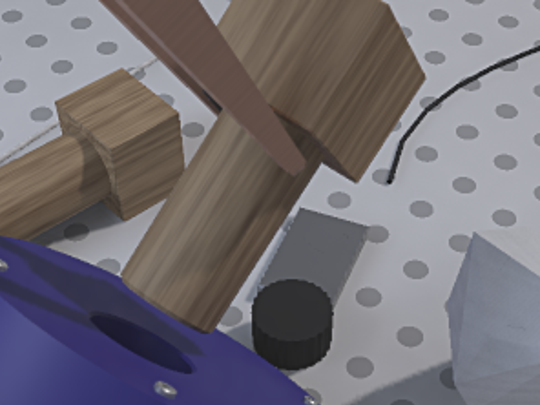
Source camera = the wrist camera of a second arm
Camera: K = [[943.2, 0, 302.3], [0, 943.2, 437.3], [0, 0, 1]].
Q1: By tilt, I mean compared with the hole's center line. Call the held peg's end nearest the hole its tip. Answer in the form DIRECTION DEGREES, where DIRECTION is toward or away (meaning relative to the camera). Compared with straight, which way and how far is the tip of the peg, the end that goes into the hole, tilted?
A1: toward 5

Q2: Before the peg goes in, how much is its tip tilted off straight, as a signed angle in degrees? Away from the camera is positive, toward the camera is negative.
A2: -5°

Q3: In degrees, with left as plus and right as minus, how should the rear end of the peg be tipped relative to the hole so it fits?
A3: +4°

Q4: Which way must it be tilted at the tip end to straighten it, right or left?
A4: right

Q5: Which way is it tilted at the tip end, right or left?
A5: left
